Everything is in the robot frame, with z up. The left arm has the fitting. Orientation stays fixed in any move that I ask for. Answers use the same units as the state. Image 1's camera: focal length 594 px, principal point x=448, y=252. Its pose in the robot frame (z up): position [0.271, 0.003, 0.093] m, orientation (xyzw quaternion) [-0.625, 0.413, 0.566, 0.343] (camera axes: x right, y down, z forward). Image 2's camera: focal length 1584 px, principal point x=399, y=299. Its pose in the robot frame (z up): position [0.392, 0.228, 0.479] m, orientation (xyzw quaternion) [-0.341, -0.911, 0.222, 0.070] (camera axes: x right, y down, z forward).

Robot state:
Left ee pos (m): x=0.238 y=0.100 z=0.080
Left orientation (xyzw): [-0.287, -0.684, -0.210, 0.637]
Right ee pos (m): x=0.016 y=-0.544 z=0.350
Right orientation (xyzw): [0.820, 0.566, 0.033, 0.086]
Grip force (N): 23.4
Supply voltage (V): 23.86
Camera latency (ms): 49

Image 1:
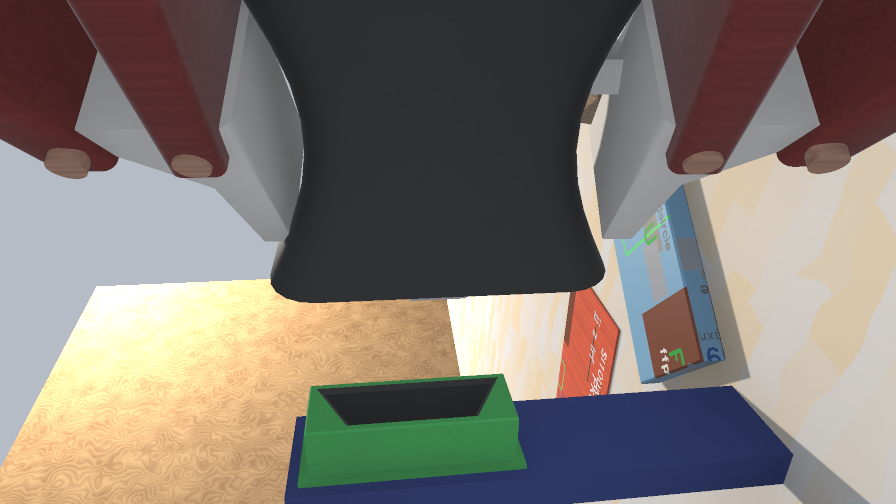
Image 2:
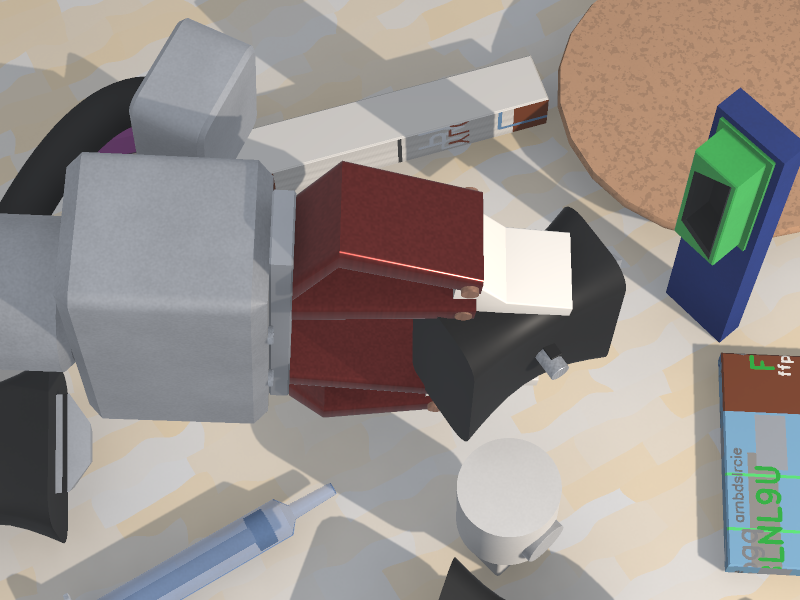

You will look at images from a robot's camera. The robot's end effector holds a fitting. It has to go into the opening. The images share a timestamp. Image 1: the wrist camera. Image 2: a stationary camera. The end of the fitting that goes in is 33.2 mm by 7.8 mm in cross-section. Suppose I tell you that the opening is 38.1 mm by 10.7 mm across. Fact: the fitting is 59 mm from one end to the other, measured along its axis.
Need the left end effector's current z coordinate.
0.080
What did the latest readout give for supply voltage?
23.86 V
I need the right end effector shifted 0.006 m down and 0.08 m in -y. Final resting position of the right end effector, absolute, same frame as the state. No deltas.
x=0.016 y=-0.624 z=0.344
